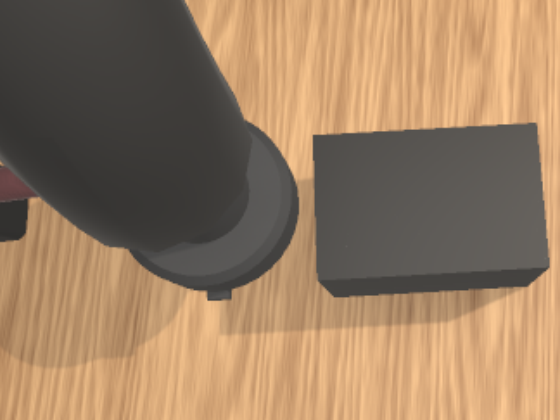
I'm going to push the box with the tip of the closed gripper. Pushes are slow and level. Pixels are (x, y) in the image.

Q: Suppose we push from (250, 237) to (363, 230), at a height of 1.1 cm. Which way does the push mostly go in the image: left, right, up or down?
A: right

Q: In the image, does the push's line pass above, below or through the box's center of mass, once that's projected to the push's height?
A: Through it

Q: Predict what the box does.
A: It slides along with almost no turn.
